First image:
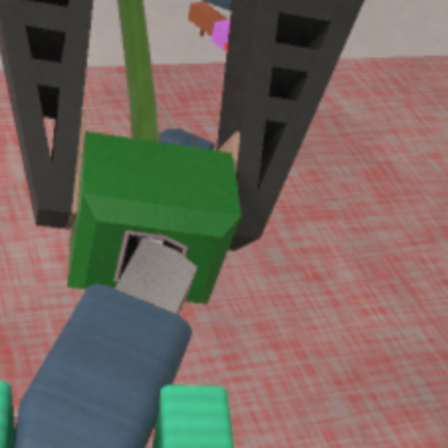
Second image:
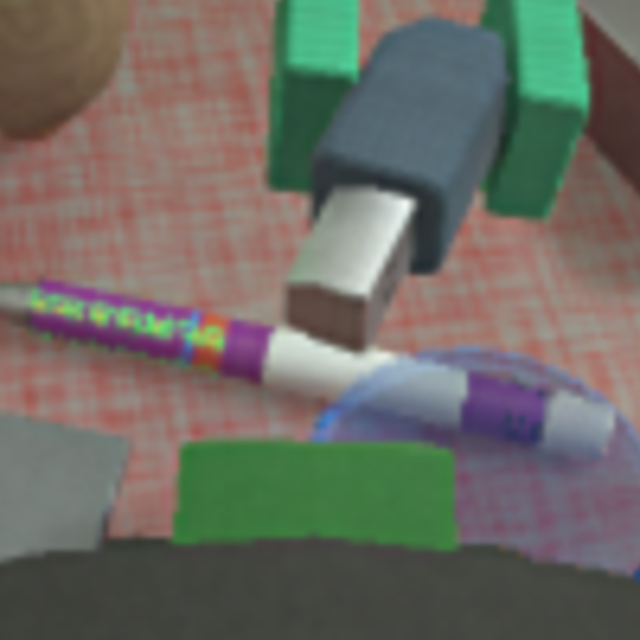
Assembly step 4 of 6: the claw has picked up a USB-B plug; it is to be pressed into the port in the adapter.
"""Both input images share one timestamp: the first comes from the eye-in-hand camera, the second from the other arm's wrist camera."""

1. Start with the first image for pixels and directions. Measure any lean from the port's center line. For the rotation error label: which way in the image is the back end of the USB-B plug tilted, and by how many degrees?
Left, 20°

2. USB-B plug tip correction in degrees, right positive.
-20

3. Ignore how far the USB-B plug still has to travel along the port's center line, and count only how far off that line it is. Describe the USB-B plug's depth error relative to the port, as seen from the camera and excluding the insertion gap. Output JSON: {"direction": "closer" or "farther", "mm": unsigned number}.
{"direction": "closer", "mm": 8.3}

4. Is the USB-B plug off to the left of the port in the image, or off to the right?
It's off to the right.

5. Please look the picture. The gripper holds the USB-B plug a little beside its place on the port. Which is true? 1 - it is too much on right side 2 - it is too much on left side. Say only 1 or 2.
1

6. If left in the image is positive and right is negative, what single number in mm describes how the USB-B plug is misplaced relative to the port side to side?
-1.7 mm

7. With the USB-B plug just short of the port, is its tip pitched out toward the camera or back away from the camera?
Back away from the camera
